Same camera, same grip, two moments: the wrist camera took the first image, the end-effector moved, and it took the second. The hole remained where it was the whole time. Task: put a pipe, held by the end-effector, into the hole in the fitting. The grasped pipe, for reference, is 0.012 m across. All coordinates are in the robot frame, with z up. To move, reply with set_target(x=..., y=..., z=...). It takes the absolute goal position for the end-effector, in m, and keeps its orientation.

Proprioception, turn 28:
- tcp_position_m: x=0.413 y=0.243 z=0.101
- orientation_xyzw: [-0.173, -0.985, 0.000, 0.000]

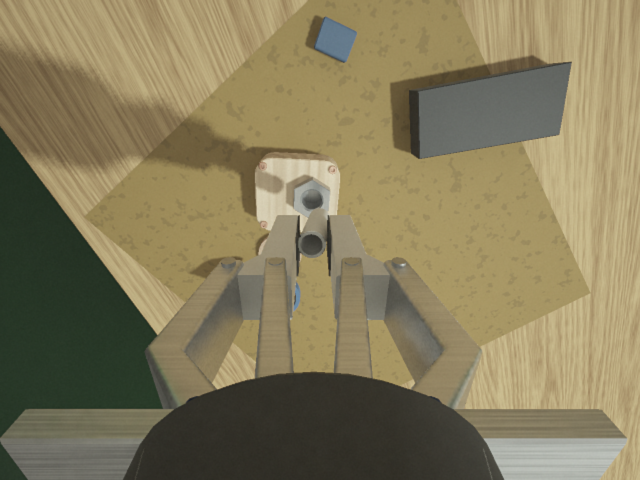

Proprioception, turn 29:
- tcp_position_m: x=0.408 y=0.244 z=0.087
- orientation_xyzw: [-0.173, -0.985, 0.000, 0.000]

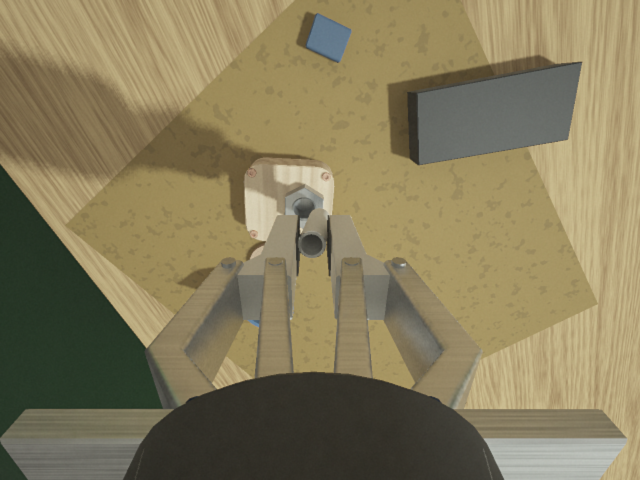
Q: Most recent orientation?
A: [-0.173, -0.985, 0.000, 0.000]
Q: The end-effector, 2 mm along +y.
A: set_target(x=0.408, y=0.246, z=0.087)
